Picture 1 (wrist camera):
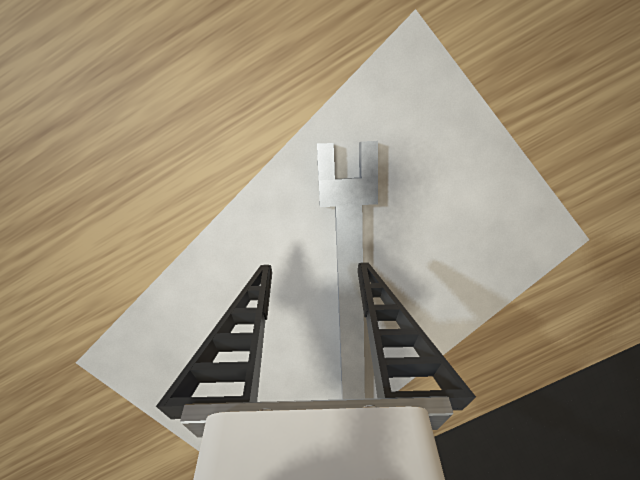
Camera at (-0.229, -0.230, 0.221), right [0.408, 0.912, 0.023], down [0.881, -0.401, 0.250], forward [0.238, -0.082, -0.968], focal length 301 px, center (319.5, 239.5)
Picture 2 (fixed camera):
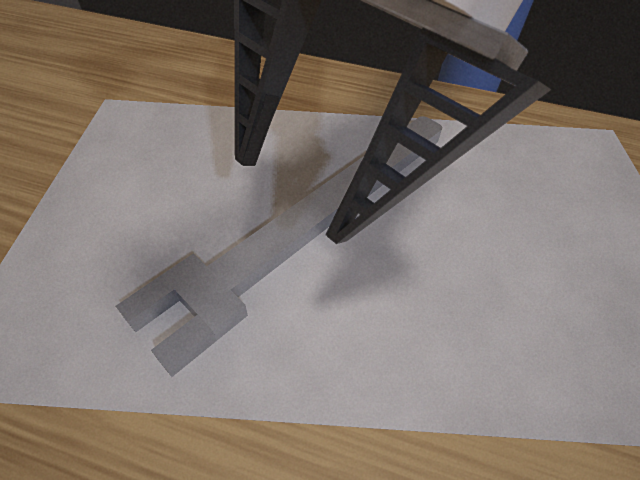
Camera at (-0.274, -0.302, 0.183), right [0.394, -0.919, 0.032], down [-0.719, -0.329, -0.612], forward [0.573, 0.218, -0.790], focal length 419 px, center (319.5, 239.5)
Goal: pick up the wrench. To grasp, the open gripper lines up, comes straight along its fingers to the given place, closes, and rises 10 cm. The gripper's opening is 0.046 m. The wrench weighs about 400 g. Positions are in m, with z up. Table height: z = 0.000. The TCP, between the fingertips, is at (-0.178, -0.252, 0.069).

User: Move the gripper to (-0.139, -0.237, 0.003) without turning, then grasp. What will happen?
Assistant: It's held firmly, and lifts cleanly.
